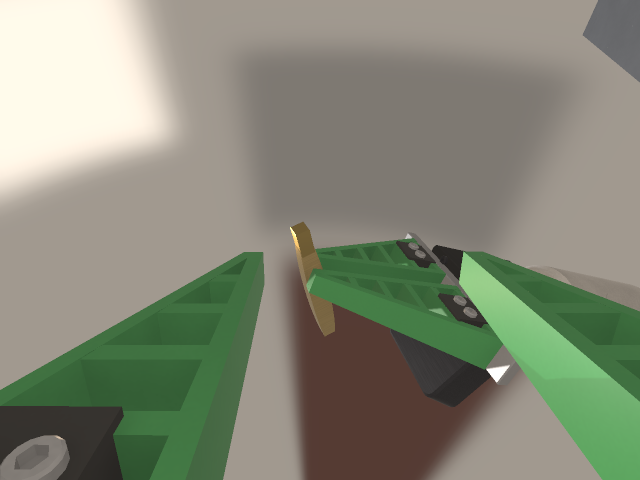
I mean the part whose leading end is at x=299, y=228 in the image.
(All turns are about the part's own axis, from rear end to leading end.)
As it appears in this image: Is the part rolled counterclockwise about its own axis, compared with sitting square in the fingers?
yes
